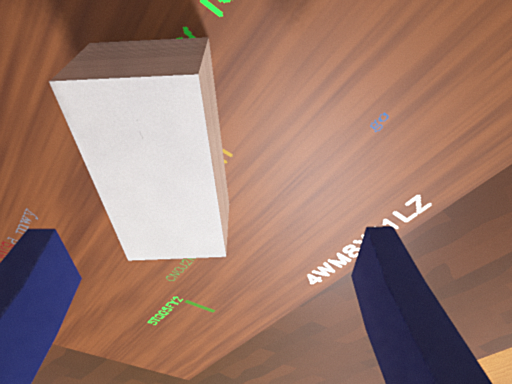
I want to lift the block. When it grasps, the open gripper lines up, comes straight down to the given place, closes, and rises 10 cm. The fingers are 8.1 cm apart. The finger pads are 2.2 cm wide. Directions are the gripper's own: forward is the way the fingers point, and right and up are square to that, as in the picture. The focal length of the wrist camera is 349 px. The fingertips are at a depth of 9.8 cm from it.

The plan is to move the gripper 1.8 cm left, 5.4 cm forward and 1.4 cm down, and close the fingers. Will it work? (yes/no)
yes

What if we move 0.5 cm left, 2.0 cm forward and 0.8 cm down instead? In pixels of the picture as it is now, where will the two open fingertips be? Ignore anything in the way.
(86, 224) and (324, 222)

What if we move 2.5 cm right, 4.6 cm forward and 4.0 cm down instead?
(193, 232) and (370, 231)

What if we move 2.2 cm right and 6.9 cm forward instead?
(182, 129) and (369, 128)

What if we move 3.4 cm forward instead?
(107, 179) and (335, 178)
